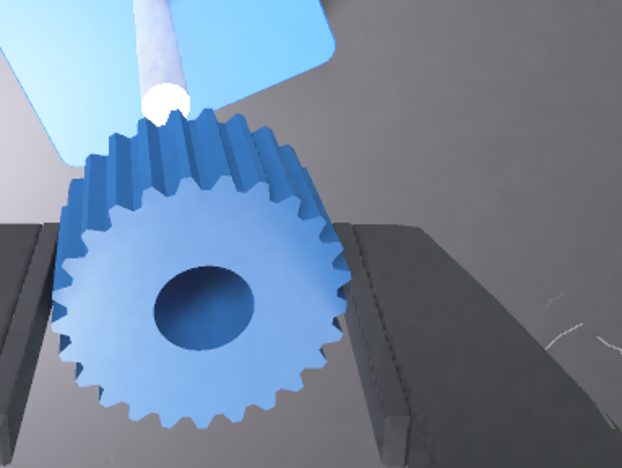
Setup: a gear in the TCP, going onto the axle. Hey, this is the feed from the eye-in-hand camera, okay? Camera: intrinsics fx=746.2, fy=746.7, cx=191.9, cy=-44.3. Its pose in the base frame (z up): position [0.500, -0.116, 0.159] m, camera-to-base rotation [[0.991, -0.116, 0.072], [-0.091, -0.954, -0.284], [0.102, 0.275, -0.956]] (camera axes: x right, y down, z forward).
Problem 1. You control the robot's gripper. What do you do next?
It's lined up and straight, so slide it straight on.
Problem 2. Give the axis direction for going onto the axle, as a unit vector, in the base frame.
[0.00, 0.00, -1.00]
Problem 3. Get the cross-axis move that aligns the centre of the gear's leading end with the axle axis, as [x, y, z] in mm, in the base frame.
[-0.7, -0.8, 0.0]
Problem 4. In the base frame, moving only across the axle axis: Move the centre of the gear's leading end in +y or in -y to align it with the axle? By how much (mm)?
-y, 0.8 mm
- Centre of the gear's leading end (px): (190, 224)
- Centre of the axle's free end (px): (166, 105)
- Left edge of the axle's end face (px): (142, 109)
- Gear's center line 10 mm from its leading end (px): (201, 288)
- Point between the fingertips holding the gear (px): (197, 239)
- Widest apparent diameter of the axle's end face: 49 px
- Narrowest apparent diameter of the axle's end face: 44 px
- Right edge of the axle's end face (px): (190, 101)
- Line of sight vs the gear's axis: 36 degrees
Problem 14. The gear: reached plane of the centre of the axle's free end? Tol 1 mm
No
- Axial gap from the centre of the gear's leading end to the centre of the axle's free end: 29.5 mm
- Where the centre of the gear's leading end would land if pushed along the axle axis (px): (170, 100)
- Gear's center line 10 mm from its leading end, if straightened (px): (200, 288)
